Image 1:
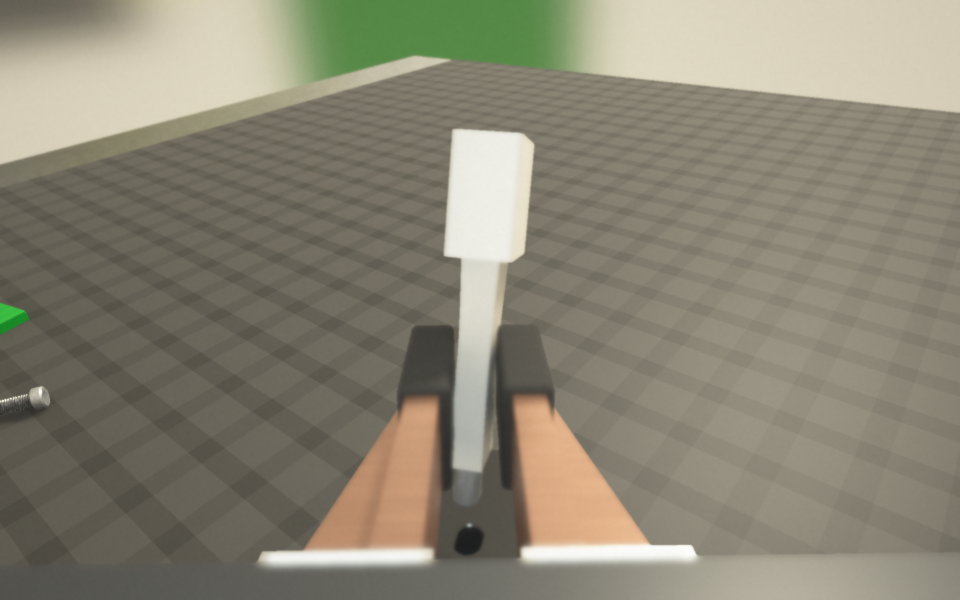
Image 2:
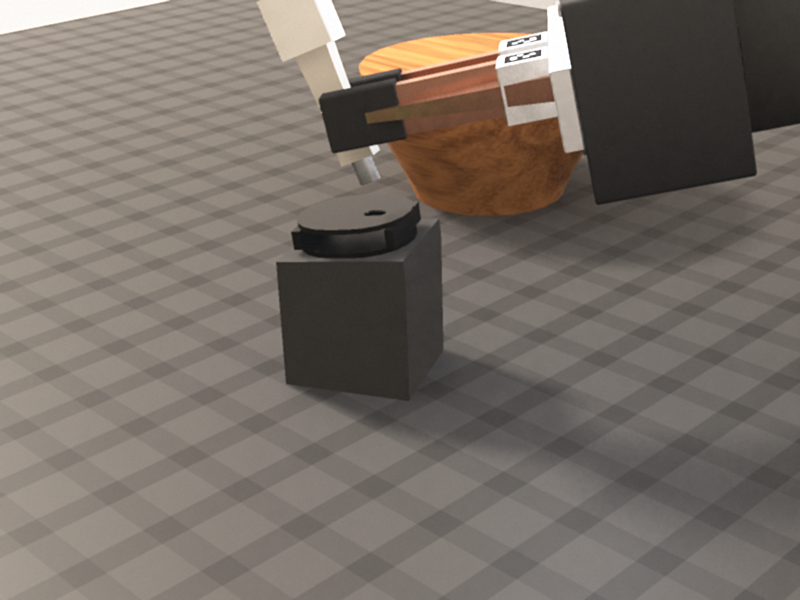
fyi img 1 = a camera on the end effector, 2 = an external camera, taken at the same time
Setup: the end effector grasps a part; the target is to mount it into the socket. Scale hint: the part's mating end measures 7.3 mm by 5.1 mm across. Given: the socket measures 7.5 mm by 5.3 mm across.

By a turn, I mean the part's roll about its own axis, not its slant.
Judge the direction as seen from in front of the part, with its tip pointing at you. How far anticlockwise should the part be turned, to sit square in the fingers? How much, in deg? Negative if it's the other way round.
-11
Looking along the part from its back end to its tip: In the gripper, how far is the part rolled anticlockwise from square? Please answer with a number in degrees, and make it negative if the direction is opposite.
-11
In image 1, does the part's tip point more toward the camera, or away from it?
Away
